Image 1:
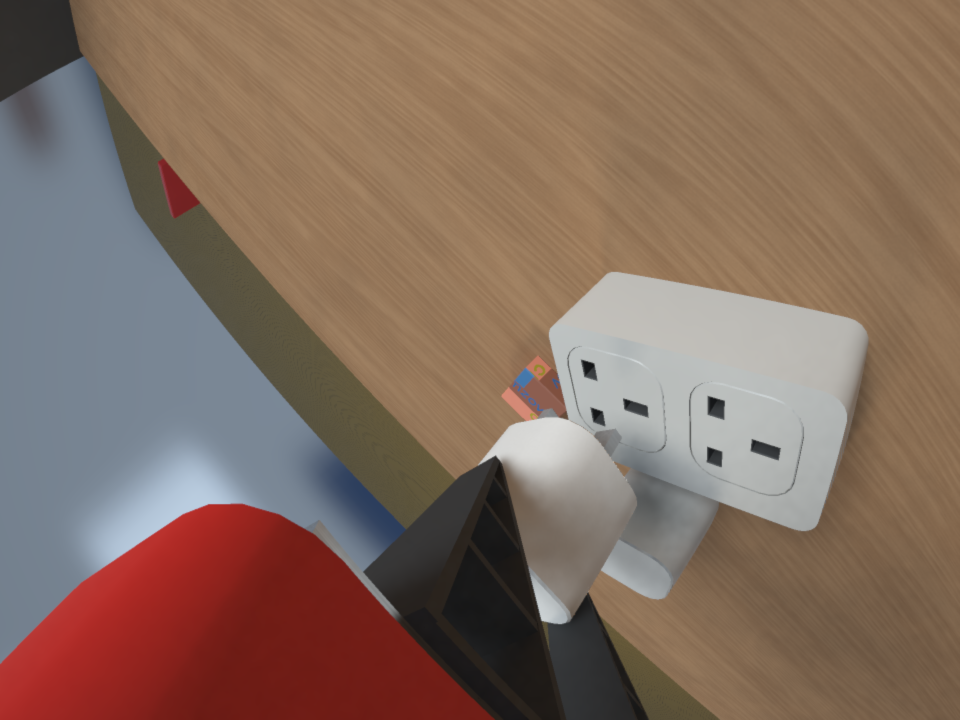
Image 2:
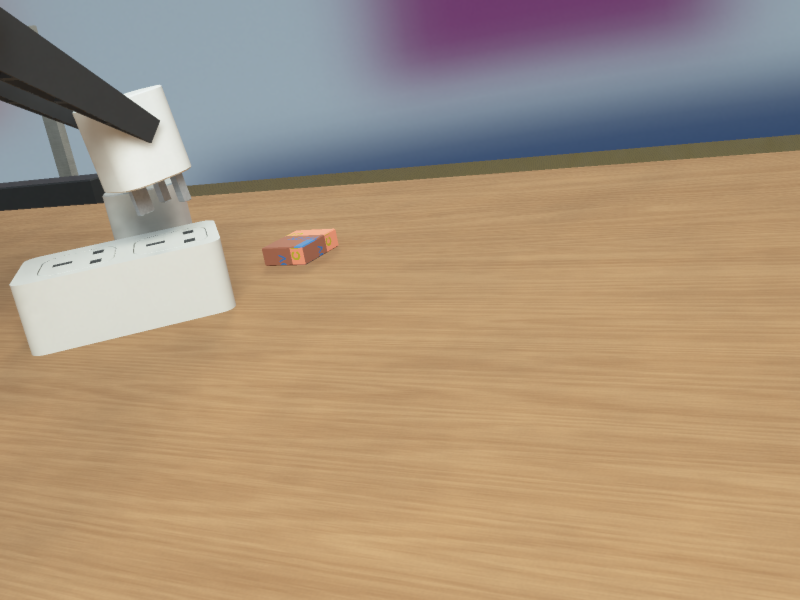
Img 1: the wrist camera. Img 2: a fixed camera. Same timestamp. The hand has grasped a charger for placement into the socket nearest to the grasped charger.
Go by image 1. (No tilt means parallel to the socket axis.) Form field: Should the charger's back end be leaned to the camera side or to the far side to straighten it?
The back end should be leaned 4° to the far side.
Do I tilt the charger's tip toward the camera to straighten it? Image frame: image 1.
Yes.
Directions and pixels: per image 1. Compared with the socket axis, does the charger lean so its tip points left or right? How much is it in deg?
left, 5°
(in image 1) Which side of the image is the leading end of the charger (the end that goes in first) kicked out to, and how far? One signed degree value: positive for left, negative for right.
5°
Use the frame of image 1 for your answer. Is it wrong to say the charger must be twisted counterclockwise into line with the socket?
Yes
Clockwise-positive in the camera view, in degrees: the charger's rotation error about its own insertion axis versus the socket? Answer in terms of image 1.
-27°
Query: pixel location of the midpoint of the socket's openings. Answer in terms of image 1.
[616, 401]
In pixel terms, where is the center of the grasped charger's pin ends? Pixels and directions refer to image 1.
[592, 436]
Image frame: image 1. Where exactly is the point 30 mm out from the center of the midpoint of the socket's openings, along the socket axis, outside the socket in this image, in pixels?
[567, 461]
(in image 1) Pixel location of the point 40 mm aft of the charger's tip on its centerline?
[528, 531]
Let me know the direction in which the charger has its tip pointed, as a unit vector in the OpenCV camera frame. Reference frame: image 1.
[0.56, -0.60, 0.57]
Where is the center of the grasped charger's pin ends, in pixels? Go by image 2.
[159, 207]
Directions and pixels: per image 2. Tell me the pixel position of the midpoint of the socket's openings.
[170, 240]
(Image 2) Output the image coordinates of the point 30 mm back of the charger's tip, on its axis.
[137, 151]
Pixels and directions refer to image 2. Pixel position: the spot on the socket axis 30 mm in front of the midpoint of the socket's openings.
[155, 182]
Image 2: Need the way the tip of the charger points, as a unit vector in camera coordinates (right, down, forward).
[0.28, 0.90, 0.33]
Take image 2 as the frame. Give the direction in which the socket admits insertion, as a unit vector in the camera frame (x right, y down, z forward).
[0.17, 0.94, 0.30]
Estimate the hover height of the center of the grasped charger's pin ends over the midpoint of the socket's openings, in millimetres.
17.3 mm
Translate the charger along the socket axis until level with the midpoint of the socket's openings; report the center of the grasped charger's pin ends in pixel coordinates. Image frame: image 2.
[168, 240]
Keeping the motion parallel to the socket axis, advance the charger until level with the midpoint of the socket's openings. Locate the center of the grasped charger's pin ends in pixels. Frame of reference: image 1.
[619, 402]
